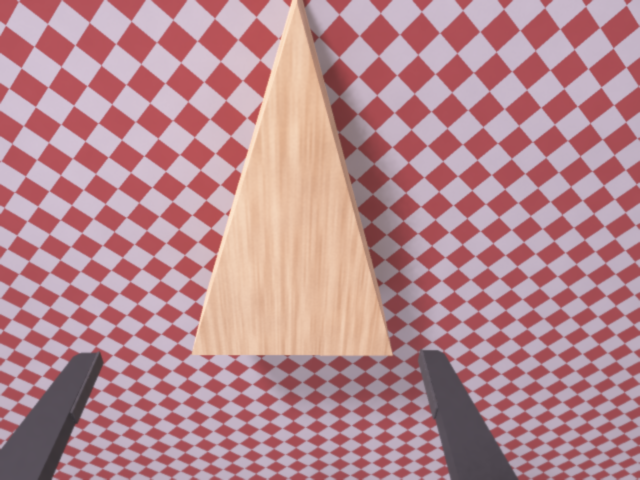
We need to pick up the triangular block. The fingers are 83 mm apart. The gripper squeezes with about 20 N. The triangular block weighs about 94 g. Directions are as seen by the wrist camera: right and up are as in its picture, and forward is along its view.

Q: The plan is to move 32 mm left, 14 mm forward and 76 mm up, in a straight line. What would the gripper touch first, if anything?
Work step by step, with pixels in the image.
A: Path of the gripper's tip: (262, 355) to (158, 84)
Height above the table: 71 mm to 15 mm
After 54 mm, a finger hits the triangular block at (341, 182).
Answer: The triangular block

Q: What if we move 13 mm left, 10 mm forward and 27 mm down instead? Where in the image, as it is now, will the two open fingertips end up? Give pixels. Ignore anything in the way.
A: (71, 444) and (366, 439)

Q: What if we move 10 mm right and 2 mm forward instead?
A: (142, 355) and (453, 352)

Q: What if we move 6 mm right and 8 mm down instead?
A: (123, 387) and (439, 383)

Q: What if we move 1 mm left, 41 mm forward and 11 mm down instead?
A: (152, 359) and (391, 357)

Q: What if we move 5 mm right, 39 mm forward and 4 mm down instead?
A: (169, 340) and (410, 338)
